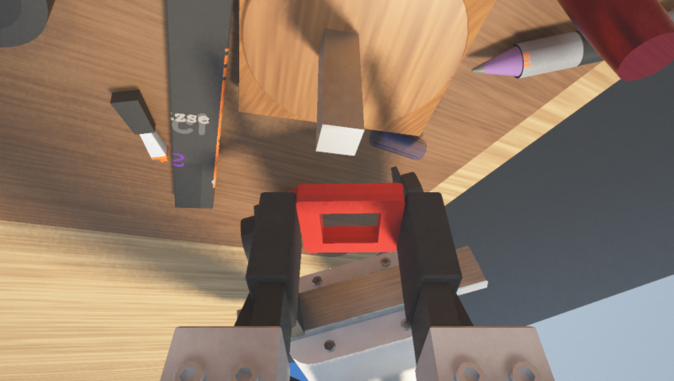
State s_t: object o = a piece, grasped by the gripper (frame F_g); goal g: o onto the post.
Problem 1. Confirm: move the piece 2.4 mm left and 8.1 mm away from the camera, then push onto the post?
No. Tilt the piece's rear end 2° away from the camera, pivoting on its leading end. Roll it 13° clockwise, as seen from its rear end. Then make that move, and push it straight on.

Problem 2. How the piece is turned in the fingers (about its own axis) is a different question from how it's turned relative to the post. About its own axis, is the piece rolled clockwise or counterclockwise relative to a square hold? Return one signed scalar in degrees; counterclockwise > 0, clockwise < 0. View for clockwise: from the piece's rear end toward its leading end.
+2

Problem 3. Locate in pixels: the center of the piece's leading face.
(350, 211)

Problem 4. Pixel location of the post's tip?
(339, 140)

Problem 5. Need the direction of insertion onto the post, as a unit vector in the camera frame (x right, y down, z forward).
[-0.01, -0.83, 0.55]

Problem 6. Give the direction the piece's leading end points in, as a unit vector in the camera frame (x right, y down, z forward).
[0.00, -0.81, 0.59]

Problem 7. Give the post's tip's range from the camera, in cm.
11.9 cm

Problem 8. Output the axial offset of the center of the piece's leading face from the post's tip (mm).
28.6

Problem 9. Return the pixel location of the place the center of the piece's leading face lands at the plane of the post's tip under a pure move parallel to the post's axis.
(347, 121)
